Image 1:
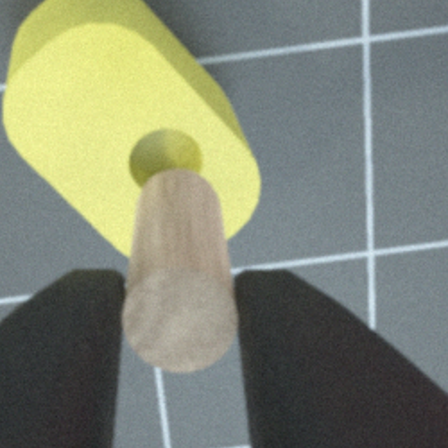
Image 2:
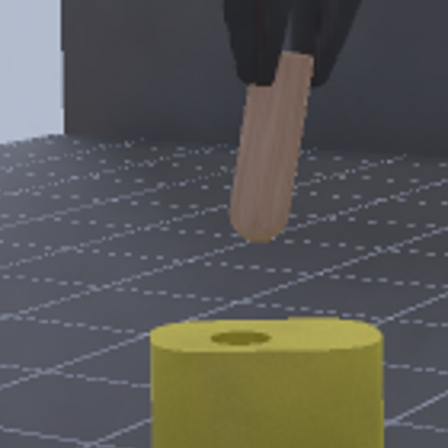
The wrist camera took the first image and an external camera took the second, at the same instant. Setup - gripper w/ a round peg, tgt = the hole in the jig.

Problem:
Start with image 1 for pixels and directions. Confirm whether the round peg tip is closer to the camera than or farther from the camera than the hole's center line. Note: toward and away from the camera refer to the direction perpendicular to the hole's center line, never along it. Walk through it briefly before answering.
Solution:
Image 1: tip at (178, 197), hole at (165, 162)
Image 2: tip at (254, 240), hole at (240, 338)
Let g be the gap along the axis, d the offset away from image 1's camera, and s the offset to the right in image 1
s ≈ 0.7 mm
In image 1 it looks 5.6 mm out along the axis: 0.44 g + 0.9 d = 5.6
In image 2 it looks 20.1 mm out along the axis: 0.98 g + 0.09 d - 0.2 s = 20.1
Solving: g = 21.0 mm, d = -4.1 mm
=> closer

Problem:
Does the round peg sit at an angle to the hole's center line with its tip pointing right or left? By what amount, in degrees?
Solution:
4° right

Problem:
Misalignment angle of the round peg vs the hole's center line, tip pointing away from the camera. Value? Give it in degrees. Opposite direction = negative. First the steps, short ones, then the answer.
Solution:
Tip at (178, 197)
30 mm back along its center line: (179, 281)
If it were straight, that would be at (205, 312)
The difference has a component of 34.2 px closer to the camera
At about 7.02 px/mm, that's 34.2 / 7.02 = 4.9 mm
Its back end leans asin(4.9 / 30) = 9° that way, so its tip points farther from the camera
=> 9
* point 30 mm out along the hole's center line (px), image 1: (186, 251)
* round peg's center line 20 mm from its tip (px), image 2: (269, 147)
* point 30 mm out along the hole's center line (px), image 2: (237, 197)
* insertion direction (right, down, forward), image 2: [0.03, 1.00, 0.03]
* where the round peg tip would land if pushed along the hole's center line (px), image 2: (257, 340)
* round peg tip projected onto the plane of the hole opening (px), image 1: (164, 141)

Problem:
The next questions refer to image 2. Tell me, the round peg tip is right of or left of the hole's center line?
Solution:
right

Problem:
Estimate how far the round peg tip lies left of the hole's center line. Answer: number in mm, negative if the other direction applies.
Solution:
-3.4

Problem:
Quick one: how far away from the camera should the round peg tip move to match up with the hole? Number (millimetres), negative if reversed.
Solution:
2.3
